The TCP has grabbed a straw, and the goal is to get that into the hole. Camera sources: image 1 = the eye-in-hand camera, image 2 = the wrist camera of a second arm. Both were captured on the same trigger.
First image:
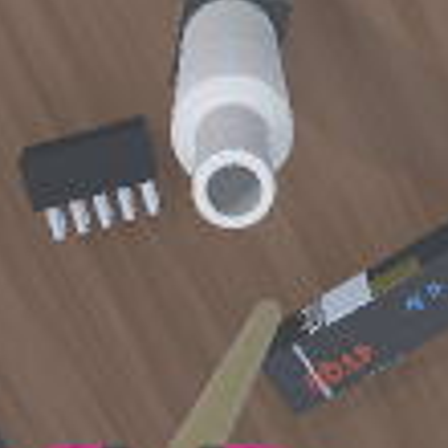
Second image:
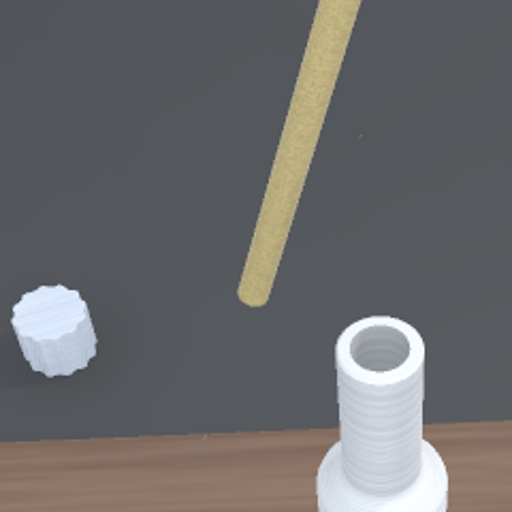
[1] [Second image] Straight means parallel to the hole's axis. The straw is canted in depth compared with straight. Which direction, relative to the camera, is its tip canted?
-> Away from the camera

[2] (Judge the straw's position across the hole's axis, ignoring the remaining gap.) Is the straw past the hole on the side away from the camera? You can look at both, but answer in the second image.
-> Yes

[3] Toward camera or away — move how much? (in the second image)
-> 3.7 mm toward the camera.

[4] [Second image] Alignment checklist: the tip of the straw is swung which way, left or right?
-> left

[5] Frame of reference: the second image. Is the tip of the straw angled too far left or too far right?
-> Too far left

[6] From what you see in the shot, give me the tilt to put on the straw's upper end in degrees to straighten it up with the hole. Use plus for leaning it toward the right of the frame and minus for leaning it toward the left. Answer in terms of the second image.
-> -16°

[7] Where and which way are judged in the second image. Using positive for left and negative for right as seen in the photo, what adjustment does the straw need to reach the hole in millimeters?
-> -18.6 mm
